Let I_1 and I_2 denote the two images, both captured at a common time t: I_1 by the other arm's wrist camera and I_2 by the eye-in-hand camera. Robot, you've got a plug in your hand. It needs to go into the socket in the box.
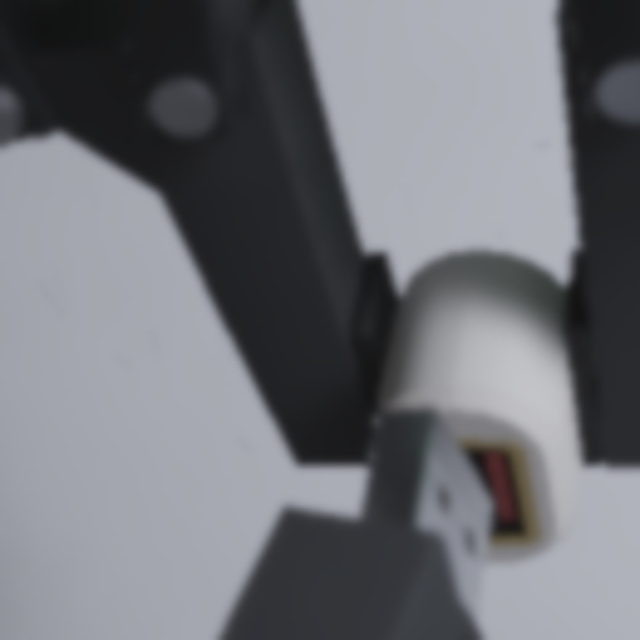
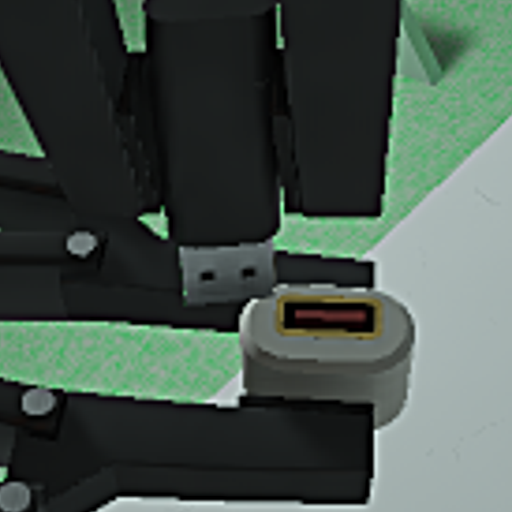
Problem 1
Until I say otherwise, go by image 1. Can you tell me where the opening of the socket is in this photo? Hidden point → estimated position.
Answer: (489, 495)

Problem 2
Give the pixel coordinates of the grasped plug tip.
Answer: (437, 458)

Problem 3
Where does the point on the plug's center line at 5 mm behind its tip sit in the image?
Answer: (428, 516)

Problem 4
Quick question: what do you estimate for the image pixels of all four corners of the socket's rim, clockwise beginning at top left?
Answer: (446, 448), (510, 448), (528, 537), (469, 537)

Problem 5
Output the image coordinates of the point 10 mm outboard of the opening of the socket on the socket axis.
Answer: (476, 599)

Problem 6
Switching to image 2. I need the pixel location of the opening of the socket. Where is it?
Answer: (329, 316)

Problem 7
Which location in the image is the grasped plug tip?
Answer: (229, 289)

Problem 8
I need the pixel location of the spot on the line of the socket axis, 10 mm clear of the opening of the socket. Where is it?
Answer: (330, 268)

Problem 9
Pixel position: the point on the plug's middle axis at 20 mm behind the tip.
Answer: (220, 181)

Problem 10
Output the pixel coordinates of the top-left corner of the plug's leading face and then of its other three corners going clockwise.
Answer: (183, 281), (271, 273), (275, 298), (185, 306)

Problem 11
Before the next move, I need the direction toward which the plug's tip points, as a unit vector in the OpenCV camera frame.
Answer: [-0.04, 0.75, 0.66]

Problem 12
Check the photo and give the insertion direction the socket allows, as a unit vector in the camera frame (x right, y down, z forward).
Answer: [-0.04, 0.75, 0.66]

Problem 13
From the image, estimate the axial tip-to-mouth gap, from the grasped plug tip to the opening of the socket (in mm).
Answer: 6.3

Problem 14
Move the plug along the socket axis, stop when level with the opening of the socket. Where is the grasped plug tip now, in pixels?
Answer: (231, 319)

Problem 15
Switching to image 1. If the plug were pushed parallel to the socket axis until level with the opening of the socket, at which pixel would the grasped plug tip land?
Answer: (448, 390)

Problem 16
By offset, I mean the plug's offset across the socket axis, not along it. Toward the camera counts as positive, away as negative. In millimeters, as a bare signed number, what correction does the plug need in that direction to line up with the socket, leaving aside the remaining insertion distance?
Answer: -12.8

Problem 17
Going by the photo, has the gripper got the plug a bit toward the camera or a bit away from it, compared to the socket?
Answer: A bit toward the camera, 12.8 mm.

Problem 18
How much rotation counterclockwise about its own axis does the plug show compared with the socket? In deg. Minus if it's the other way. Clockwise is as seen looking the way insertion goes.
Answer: +11

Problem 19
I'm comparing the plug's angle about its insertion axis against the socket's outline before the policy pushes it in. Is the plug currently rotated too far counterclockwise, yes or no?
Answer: Yes.

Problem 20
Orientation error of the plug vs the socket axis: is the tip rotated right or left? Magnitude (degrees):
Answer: 0°

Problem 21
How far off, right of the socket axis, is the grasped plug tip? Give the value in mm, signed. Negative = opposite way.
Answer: -4.3

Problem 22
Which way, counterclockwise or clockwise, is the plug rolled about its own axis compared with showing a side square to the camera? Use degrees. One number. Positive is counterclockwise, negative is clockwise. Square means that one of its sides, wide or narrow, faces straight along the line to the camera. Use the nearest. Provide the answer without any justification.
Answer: +26

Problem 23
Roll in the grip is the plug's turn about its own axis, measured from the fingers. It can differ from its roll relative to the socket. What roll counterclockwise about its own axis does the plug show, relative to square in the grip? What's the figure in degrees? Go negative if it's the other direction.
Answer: +11
